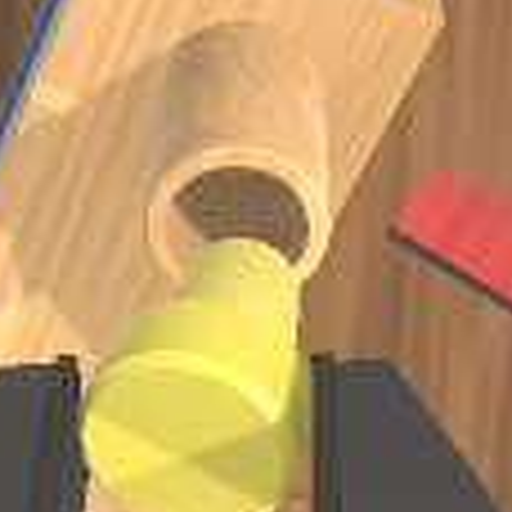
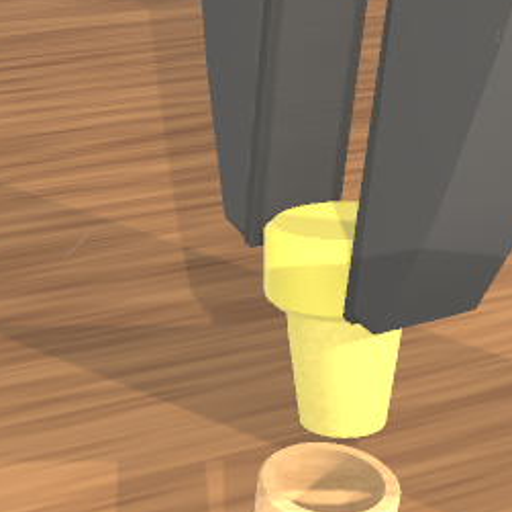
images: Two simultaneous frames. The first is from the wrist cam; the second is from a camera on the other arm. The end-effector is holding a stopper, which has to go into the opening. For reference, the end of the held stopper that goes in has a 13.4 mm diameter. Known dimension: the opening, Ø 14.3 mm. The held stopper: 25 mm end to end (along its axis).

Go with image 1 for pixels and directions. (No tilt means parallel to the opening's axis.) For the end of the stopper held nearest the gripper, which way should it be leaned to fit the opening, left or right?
right
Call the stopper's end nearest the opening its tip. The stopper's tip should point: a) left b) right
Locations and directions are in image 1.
a
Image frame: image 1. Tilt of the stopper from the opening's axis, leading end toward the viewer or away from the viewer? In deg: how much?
toward, 1°
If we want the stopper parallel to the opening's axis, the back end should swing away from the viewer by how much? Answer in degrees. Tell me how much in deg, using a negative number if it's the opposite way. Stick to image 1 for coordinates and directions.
-1
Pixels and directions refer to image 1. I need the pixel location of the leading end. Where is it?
[244, 286]
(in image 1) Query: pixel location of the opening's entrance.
[236, 230]
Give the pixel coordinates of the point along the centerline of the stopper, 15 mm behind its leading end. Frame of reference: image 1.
[210, 380]
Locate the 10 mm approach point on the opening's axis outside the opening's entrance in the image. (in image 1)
[234, 285]
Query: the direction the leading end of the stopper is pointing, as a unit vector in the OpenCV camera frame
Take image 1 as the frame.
[0.18, -0.55, 0.81]
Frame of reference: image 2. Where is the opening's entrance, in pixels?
[329, 480]
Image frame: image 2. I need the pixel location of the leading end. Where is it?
[342, 419]
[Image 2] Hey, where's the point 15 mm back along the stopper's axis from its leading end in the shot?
[344, 303]
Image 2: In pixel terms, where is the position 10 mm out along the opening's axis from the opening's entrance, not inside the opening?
[338, 415]
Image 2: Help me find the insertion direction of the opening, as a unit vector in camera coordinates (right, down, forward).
[-0.02, 0.84, 0.54]
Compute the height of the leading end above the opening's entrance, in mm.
10.0 mm
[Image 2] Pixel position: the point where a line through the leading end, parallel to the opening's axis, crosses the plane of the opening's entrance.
[332, 484]
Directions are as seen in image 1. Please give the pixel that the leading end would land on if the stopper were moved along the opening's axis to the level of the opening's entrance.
[246, 230]
